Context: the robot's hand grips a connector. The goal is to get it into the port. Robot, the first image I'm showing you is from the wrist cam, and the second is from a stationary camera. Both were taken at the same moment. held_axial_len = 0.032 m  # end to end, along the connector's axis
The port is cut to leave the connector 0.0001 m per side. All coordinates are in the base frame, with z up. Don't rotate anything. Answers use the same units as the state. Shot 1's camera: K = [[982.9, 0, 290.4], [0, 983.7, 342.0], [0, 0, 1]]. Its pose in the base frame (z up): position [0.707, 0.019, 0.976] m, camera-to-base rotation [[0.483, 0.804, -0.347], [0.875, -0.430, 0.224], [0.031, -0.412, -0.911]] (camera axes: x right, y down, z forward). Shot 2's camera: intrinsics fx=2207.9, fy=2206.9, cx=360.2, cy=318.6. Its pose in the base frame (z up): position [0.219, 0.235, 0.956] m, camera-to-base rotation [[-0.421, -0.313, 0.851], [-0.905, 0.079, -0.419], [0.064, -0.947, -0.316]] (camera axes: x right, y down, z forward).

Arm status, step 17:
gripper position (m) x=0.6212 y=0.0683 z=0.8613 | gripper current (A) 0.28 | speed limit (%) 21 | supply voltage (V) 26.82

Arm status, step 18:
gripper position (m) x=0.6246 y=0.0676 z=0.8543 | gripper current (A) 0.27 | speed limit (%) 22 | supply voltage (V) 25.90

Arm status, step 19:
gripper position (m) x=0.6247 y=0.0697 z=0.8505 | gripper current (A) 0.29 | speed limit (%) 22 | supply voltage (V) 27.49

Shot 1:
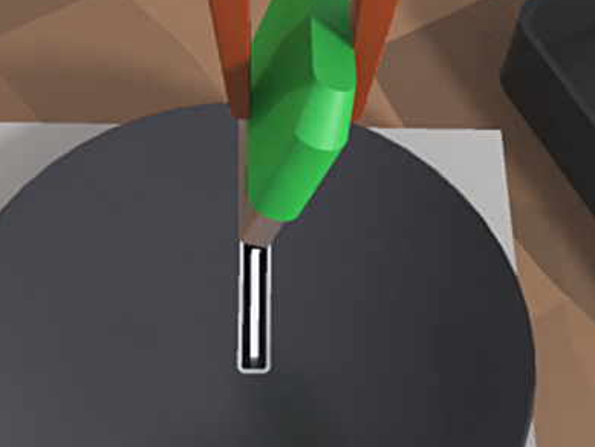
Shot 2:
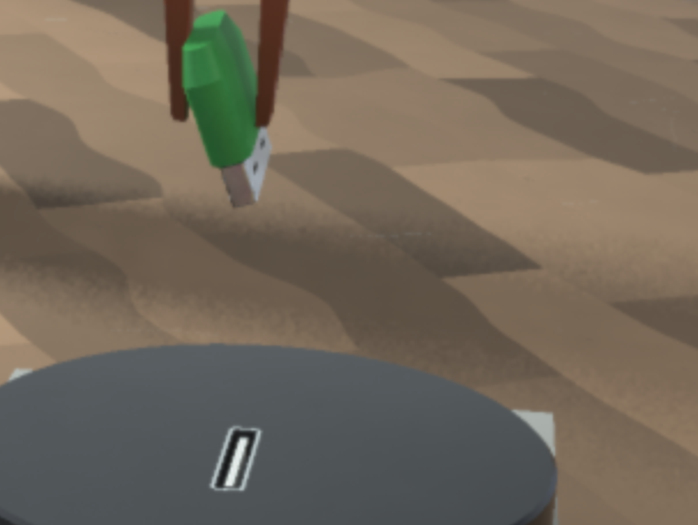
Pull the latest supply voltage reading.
27.49 V

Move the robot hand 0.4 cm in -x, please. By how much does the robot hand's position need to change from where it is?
x=-0.0040 y=0.0000 z=0.0000
